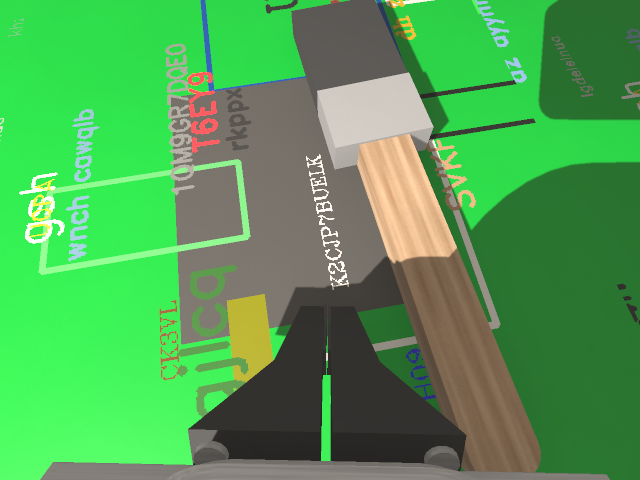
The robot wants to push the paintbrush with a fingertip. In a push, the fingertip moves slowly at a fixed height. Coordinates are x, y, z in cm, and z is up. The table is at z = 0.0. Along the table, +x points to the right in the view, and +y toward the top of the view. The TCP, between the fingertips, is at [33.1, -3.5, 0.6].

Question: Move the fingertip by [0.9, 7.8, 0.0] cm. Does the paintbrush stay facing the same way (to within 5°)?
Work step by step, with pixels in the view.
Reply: The push goes from [327, 316] to [349, 109].
In the view, it goes mostly up.
The center of mass is at [385, 158].
The push's line passes left of the center of mass.
Pushing up, left of the center of mass, turns it clockwise.
Answer: No
